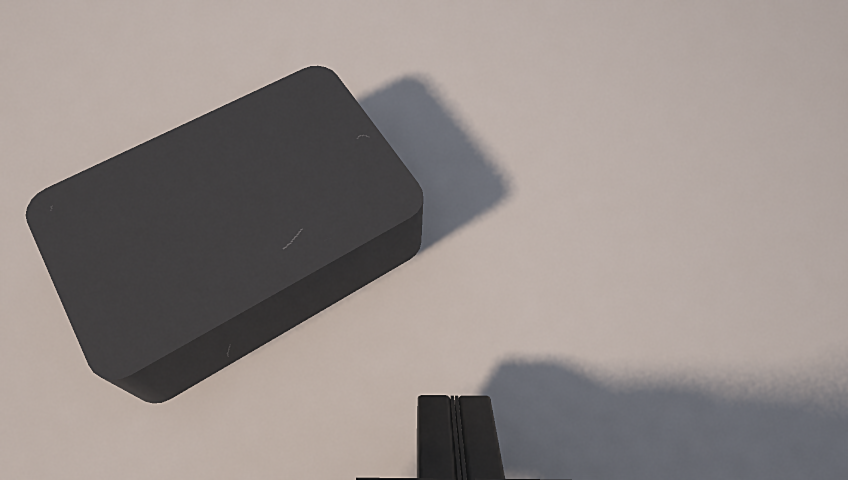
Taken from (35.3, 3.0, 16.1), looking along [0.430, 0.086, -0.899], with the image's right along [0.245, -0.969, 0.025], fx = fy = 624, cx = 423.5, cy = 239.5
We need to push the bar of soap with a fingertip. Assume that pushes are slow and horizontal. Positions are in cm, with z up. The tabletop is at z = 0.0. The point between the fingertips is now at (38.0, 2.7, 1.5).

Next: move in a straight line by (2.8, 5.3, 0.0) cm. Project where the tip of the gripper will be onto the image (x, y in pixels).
(274, 258)

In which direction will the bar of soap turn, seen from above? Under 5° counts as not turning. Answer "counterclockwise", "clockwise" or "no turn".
no turn
